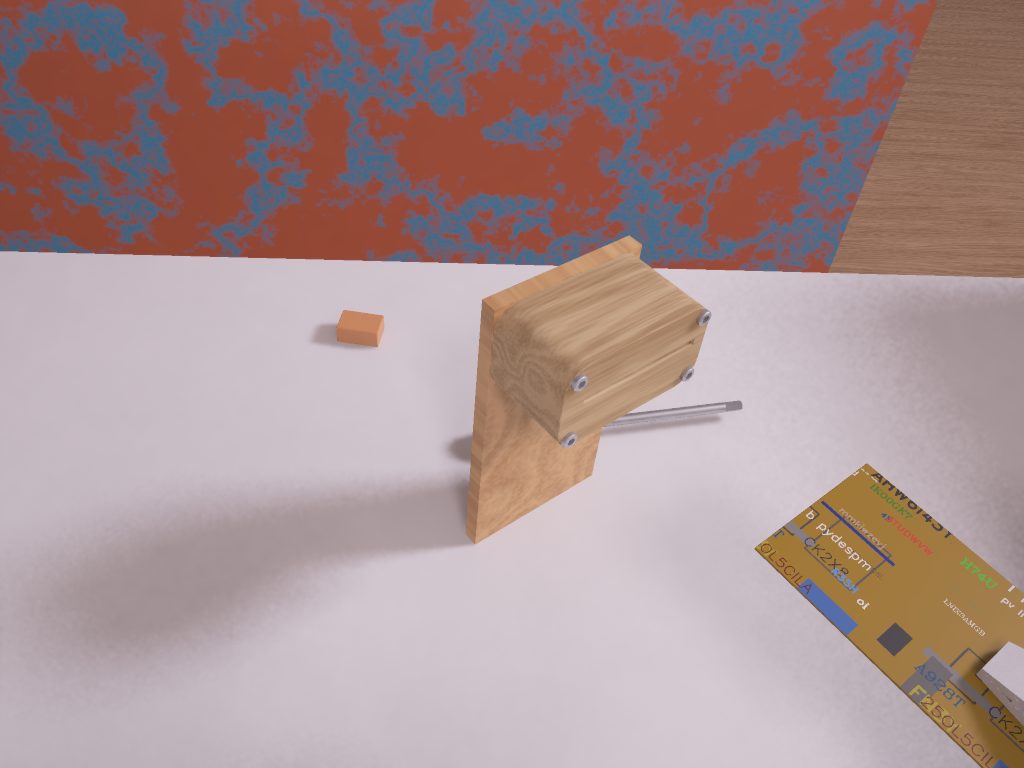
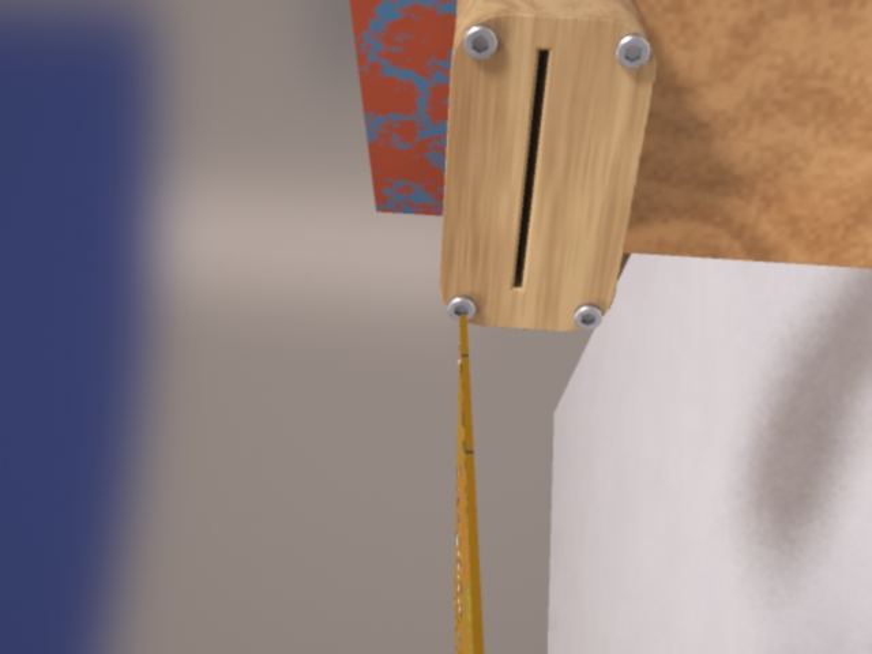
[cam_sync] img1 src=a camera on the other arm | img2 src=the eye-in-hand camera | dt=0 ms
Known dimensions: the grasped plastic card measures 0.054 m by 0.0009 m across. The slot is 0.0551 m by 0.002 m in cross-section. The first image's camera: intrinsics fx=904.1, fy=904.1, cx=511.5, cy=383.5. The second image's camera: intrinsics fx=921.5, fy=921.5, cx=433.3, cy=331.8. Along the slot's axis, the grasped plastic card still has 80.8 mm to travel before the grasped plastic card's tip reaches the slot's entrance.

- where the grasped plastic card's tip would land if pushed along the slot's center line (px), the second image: (472, 206)
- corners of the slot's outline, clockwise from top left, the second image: (539, 52), (549, 53), (522, 288), (513, 287)

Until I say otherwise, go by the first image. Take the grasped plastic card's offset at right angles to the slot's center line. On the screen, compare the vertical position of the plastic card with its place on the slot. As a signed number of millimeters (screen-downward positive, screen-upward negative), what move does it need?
+2.3 mm

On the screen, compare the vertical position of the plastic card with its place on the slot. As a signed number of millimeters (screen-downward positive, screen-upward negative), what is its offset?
-2.3 mm
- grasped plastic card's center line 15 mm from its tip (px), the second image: (462, 547)
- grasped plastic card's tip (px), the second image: (459, 467)
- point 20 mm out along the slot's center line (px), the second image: (532, 225)

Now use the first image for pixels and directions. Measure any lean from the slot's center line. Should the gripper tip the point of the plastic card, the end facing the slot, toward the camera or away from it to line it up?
Away from it
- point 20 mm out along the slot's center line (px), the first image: (680, 402)
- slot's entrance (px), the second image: (530, 179)

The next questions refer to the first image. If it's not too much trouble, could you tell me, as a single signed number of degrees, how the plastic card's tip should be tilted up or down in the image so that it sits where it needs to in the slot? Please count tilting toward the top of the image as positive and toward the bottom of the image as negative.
-2°

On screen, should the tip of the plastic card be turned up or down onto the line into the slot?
down

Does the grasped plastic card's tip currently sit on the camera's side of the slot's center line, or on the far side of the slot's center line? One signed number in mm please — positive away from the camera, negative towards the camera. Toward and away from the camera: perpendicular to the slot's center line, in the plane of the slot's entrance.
-13.5

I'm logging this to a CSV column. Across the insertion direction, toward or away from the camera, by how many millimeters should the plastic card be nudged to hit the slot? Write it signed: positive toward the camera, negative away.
-13.5
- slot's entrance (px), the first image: (641, 370)

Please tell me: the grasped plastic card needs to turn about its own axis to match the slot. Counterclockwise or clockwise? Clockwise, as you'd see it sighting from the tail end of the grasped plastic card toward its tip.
clockwise
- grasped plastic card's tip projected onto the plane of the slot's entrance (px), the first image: (632, 354)
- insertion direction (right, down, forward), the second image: [0.06, -0.58, 0.81]
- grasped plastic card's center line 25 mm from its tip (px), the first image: (878, 562)
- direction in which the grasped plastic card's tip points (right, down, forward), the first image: [-0.61, -0.63, 0.48]
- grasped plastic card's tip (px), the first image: (812, 504)

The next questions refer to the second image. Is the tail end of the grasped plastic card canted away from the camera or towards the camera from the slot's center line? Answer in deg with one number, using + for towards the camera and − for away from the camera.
0
